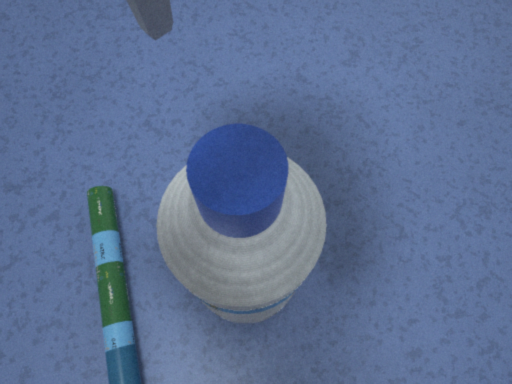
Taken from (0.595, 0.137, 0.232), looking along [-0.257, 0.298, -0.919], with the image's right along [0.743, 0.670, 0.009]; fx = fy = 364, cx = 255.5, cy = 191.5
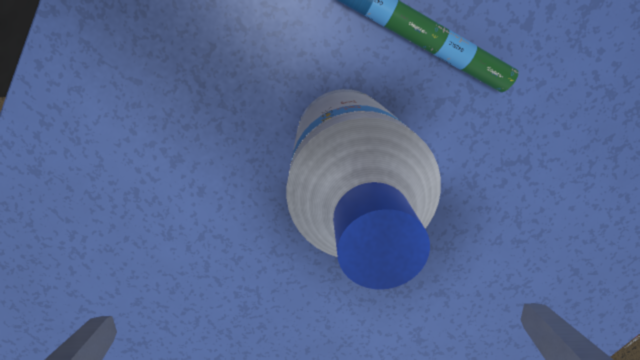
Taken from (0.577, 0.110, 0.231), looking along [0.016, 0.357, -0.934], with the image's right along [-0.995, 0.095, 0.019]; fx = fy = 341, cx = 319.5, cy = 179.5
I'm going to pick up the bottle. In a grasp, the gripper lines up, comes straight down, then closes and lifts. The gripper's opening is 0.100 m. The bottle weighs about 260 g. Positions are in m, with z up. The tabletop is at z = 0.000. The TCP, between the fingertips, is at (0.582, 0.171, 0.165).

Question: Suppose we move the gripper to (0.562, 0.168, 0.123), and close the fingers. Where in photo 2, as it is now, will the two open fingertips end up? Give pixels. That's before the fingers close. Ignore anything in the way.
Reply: (230, 223) and (509, 215)

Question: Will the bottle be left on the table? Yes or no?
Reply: No
